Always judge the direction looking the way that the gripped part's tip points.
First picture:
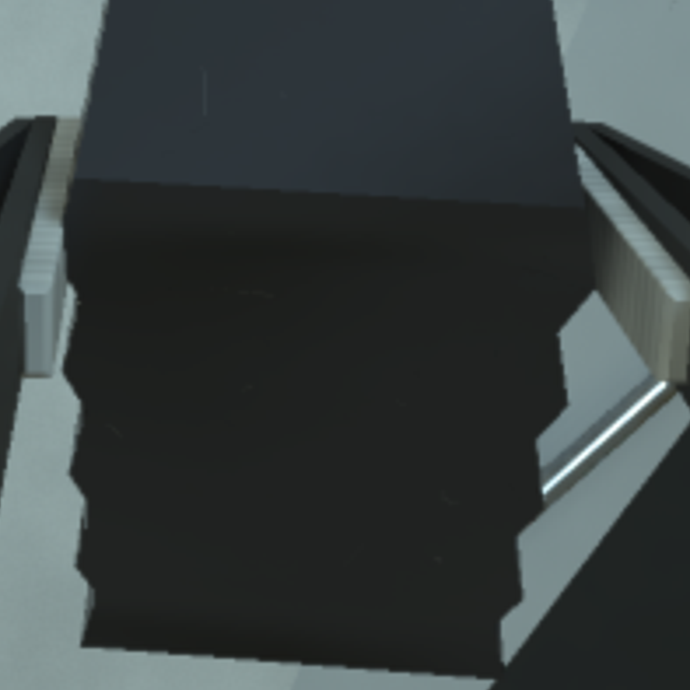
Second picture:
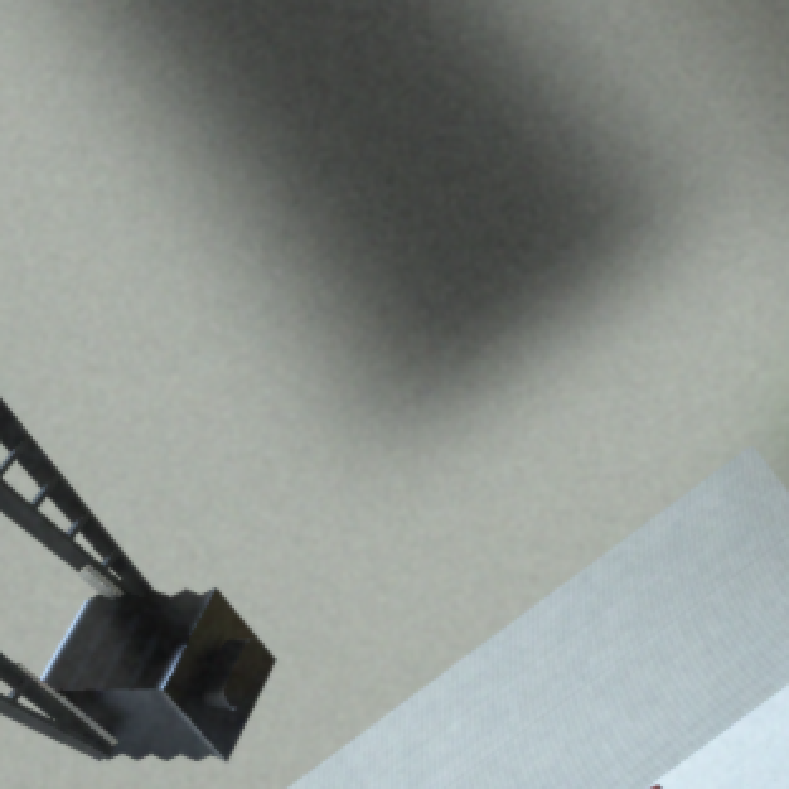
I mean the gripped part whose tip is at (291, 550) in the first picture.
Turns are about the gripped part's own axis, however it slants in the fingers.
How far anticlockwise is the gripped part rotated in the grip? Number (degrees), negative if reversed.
-5
